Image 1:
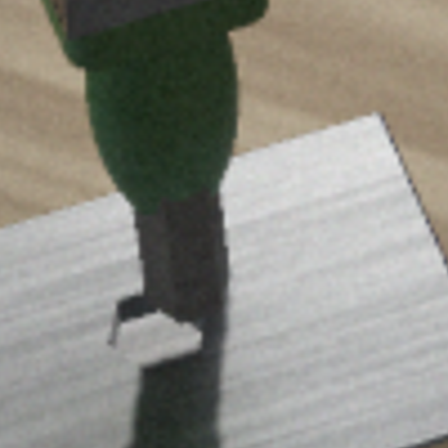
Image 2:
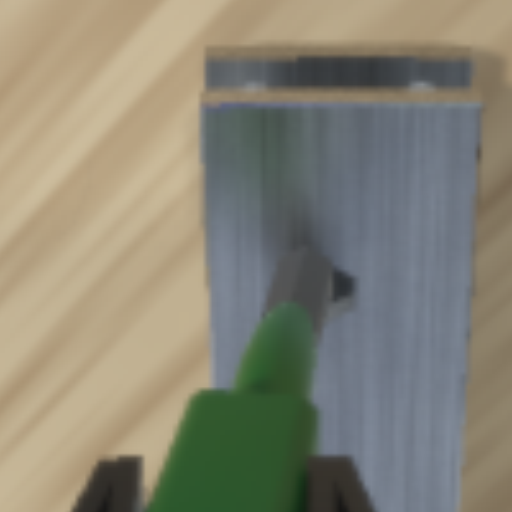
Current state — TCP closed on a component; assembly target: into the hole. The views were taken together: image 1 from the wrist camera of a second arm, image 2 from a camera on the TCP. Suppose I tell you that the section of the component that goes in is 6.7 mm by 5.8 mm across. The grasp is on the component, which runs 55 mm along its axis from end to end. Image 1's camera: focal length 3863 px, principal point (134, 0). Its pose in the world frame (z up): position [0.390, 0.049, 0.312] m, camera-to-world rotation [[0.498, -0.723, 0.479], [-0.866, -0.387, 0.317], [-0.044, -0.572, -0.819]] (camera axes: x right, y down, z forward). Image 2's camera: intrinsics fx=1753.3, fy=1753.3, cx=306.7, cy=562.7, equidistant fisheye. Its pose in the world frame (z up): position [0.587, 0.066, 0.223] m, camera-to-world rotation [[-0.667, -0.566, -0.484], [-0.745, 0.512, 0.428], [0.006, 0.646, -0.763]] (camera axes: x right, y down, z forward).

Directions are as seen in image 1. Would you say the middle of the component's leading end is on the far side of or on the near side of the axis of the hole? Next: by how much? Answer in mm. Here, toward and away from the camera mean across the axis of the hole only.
far side, 3 mm

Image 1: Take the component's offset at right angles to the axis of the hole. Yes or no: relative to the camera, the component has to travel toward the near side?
Yes

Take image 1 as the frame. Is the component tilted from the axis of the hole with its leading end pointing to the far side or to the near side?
near side

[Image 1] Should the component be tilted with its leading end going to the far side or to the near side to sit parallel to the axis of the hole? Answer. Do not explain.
far side

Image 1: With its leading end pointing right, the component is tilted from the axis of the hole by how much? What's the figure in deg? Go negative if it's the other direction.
+2

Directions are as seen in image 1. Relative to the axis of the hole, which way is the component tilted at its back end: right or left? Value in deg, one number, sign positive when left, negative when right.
+2

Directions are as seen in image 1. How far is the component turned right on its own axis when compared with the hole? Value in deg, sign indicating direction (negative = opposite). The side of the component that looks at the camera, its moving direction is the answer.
0
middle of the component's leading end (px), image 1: (188, 291)
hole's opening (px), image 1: (157, 328)
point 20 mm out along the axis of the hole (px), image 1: (145, 186)
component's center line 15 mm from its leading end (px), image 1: (171, 161)
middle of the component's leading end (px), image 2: (306, 271)
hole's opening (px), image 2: (324, 293)
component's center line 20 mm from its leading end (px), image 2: (277, 375)
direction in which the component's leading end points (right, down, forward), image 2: [0.14, -0.64, 0.75]
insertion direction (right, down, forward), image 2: [-0.01, -0.65, 0.76]
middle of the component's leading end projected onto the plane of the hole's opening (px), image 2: (306, 268)
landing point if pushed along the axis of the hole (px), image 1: (189, 295)
